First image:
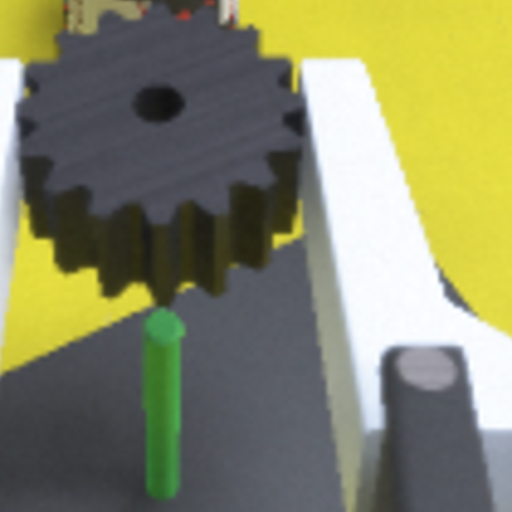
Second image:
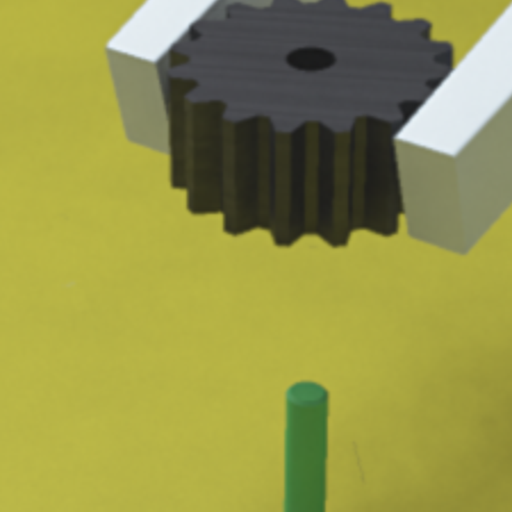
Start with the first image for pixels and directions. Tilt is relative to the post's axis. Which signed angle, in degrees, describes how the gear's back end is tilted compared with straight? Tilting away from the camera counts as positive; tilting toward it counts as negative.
+3°
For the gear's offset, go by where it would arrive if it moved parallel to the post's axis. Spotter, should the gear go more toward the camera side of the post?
Yes
